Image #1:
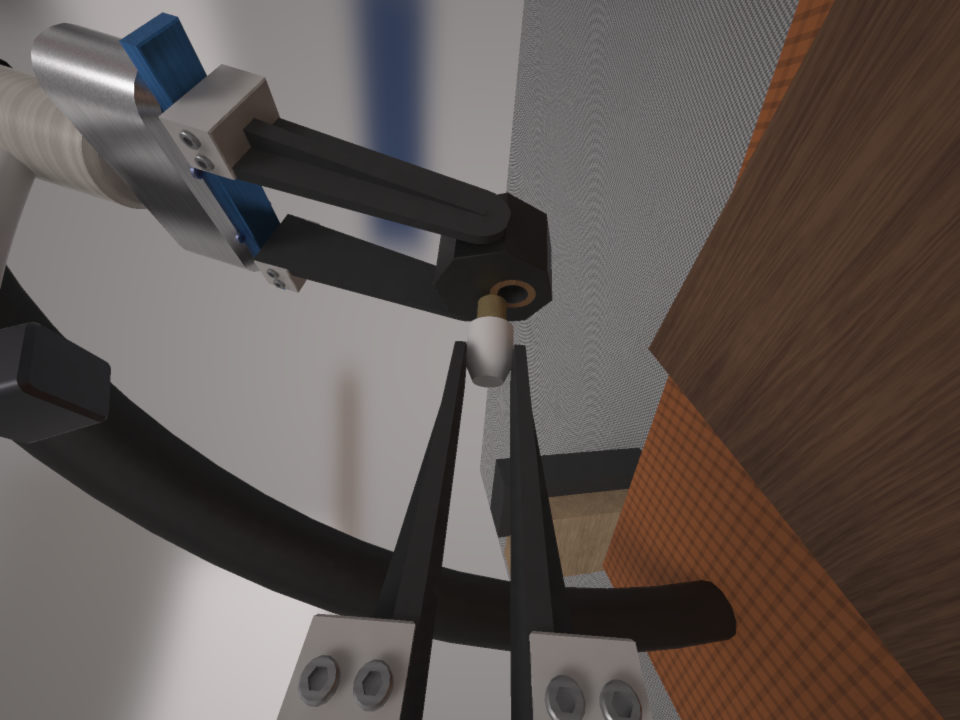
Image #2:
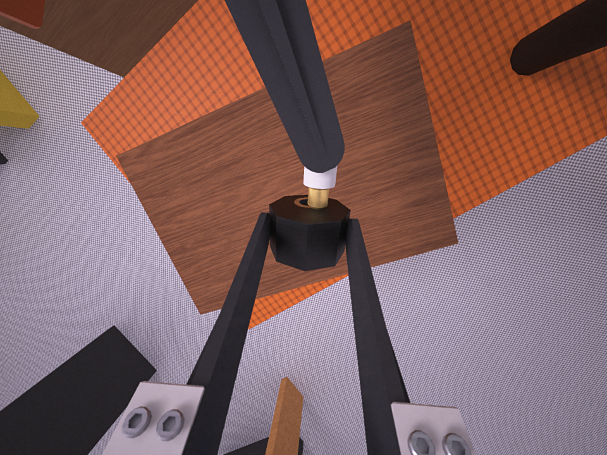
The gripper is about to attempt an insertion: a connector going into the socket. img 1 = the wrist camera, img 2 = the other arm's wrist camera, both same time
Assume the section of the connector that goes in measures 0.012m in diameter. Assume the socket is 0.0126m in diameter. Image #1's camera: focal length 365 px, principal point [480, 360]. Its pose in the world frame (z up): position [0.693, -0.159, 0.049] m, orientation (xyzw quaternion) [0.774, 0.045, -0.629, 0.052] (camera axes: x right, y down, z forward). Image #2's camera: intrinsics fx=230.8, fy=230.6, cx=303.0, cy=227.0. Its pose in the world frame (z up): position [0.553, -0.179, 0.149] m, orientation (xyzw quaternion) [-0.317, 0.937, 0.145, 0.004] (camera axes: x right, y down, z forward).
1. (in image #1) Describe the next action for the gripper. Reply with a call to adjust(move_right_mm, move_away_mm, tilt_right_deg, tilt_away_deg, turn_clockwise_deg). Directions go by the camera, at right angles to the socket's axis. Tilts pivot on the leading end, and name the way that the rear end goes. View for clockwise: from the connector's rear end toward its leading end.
adjust(8.1, -4.2, 0, 0, 0)
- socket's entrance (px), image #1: [512, 294]
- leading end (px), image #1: [492, 300]
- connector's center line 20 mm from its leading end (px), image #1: [490, 341]
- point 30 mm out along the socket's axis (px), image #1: [510, 360]
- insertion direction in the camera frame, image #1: [0.07, -0.90, 0.43]
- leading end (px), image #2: [317, 207]
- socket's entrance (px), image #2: [308, 202]
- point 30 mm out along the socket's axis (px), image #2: [312, 153]
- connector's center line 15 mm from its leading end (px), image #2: [319, 182]
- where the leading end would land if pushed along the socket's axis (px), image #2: [317, 207]
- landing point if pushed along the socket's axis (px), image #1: [492, 299]
